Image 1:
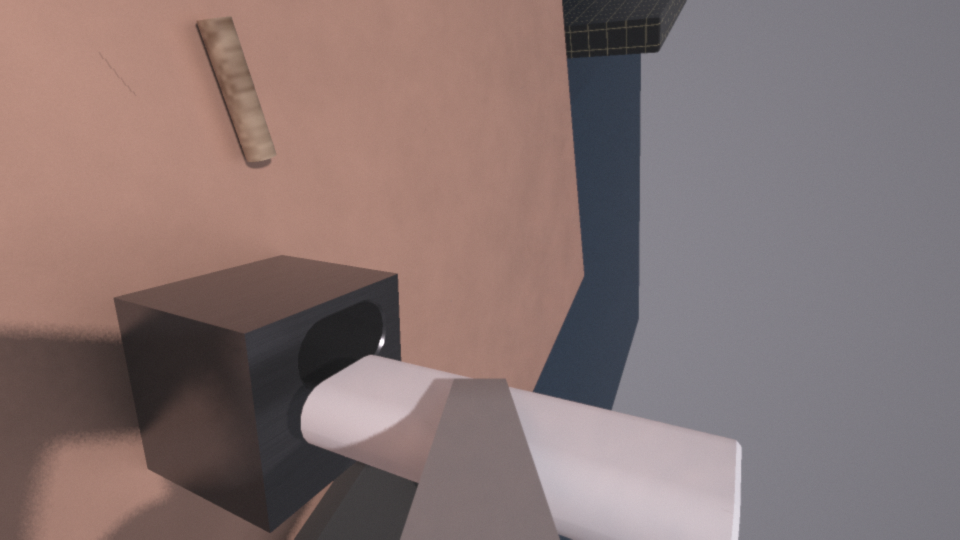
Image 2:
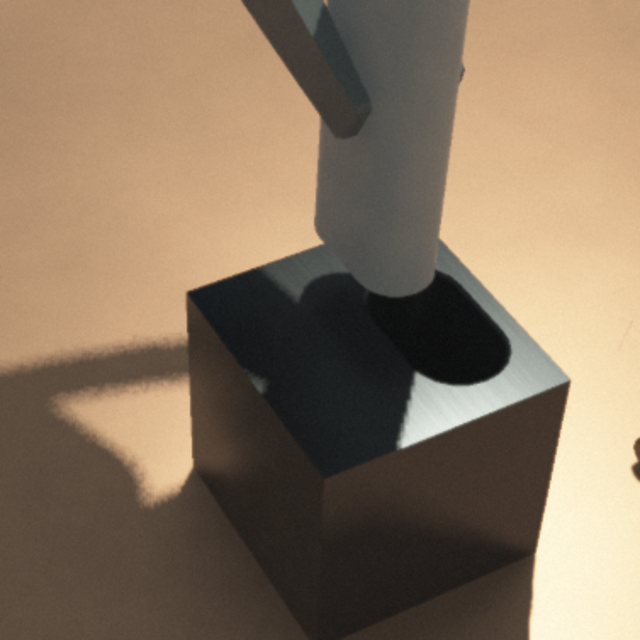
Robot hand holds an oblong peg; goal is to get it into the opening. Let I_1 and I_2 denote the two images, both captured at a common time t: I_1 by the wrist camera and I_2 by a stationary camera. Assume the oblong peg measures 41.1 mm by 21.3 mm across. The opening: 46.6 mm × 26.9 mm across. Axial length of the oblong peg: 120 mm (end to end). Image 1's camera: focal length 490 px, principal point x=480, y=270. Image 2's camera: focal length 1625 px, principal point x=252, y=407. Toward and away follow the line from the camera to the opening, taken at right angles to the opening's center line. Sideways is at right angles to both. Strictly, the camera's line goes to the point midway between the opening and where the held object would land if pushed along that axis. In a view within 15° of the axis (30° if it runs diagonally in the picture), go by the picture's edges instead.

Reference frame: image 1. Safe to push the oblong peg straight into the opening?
Not yet. Move the oblong peg 18 mm toward the top of the picture and 10 mm to the far side. Then guide it straight in.
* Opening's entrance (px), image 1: x=346, y=343
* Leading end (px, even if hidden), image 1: x=344, y=396
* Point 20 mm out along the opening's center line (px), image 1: x=388, y=354
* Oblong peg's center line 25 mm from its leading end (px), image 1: x=403, y=413
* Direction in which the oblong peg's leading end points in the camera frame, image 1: [-0.88, -0.11, 0.45]
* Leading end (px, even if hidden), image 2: x=373, y=251
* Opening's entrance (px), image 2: x=436, y=323
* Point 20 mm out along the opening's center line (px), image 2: x=442, y=267
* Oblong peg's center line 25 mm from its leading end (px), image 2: x=380, y=175
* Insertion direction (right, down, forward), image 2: [0.00, 0.69, 0.72]
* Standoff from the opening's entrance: 15 mm
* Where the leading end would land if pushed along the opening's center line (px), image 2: x=370, y=293
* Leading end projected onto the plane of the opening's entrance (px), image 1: x=312, y=386
